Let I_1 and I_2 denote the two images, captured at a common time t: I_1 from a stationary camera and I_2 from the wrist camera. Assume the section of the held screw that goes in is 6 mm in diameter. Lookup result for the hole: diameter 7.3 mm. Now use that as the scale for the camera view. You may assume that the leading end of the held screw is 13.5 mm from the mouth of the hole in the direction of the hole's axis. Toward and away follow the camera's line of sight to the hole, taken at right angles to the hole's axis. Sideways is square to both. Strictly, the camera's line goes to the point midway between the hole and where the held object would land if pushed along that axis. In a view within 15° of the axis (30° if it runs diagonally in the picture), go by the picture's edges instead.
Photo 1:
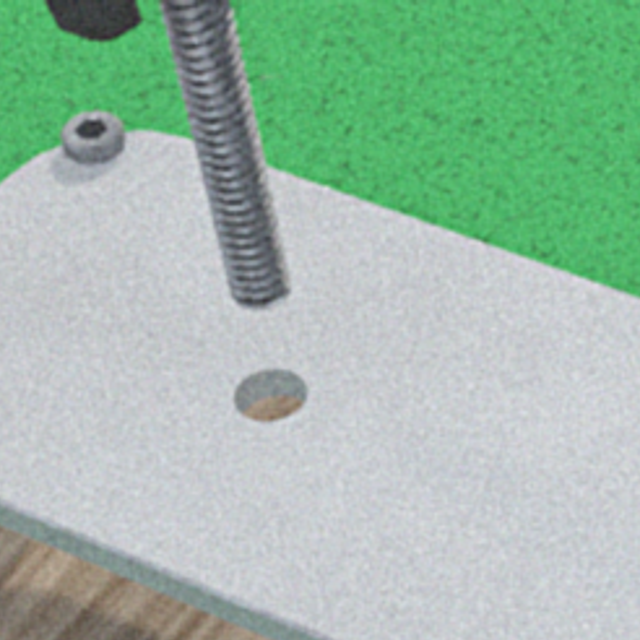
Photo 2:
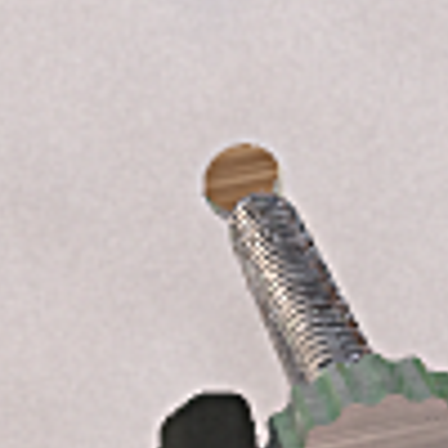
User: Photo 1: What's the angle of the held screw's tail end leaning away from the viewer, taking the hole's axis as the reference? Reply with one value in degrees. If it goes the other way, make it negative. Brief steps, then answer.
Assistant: Tip at (261, 291)
30 mm back along its center line: (198, 20)
If it were straight, that would be at (206, 24)
The difference has a component of 6.1 px away from the viewer
At about 7.33 px/mm, that's 6.1 / 7.33 = 0.8 mm
Its tail end leans asin(0.8 / 30) = 2° that way, so its tip points toward the viewer
Answer: 2

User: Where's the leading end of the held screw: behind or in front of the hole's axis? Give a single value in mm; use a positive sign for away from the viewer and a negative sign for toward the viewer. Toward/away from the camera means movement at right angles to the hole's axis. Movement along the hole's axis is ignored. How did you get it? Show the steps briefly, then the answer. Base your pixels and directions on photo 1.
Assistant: Photo 1: tip at (261, 291), hole at (270, 395)
Photo 2: tip at (262, 224), hole at (244, 184)
Let g be the gap along the axis, d the offset away from photo 1's camera, and s the offset to the right in photo 1
s ≈ 1.2 mm
In photo 1 it looks 9.5 mm out along the axis: 0.72 g + 0.69 d = 9.5
In photo 2 it looks -0.2 mm across the axis (right is positive): -0.89 d - 0.45 s = -0.2
Solving: g = 13.6 mm, d = -0.4 mm
Answer: -0.4
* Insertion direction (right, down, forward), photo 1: [0.05, 0.61, 0.79]
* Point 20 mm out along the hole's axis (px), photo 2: (287, 266)
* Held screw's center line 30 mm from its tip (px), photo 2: (345, 400)
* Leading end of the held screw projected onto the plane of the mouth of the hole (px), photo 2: (235, 173)
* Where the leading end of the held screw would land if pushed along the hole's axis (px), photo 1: (283, 395)
